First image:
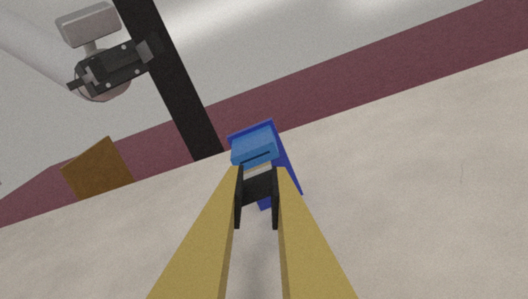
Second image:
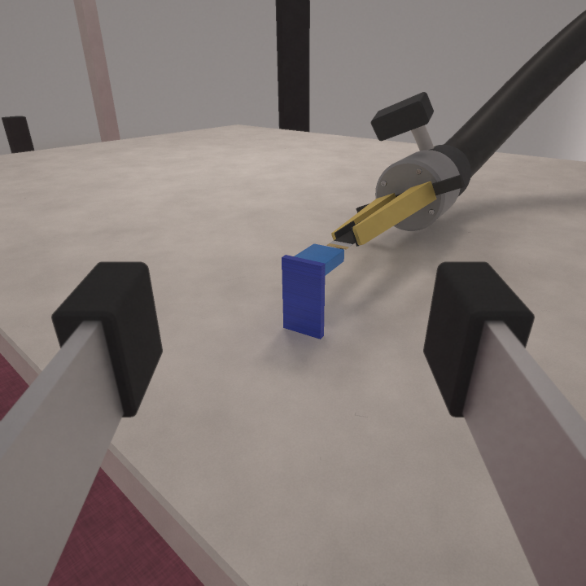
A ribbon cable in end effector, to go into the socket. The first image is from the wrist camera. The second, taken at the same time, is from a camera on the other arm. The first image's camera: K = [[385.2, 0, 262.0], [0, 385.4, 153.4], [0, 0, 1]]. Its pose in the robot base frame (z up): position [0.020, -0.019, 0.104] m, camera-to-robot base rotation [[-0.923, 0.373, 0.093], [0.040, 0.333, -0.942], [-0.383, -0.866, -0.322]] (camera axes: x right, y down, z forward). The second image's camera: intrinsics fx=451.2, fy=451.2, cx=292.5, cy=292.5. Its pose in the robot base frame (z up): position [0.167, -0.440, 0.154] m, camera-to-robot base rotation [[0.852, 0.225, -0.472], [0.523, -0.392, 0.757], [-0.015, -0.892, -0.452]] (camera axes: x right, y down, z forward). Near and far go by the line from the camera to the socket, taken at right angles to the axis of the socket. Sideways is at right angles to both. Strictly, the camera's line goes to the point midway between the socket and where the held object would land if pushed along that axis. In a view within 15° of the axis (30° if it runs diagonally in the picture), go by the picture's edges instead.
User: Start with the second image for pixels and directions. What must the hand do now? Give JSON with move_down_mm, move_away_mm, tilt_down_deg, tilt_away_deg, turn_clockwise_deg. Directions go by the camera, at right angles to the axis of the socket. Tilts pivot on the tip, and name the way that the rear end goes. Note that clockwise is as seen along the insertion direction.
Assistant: {"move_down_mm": -0.1, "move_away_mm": -0.1, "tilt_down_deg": 0, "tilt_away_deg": 0, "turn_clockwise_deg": 0}
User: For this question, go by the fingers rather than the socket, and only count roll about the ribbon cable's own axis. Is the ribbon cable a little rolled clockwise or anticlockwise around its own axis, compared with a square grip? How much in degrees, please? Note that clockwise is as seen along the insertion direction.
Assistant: 24° anticlockwise
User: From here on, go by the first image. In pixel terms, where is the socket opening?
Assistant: (254, 157)
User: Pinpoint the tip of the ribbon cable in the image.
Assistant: (255, 167)
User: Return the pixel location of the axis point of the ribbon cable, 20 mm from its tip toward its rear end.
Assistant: (256, 185)
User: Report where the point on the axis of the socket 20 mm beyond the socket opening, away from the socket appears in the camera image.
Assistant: (255, 173)
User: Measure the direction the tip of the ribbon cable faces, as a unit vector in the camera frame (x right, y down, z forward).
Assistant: [-0.04, -0.33, 0.94]
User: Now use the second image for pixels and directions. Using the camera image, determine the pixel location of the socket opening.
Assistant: (328, 252)
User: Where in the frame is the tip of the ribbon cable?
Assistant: (336, 247)
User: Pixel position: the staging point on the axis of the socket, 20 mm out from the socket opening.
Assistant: (341, 243)
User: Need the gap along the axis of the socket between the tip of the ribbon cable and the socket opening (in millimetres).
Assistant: 11.6
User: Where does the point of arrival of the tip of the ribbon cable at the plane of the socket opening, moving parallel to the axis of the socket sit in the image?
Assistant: (328, 252)
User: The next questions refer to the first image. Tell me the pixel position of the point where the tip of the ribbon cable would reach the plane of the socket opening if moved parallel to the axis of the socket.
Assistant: (254, 158)
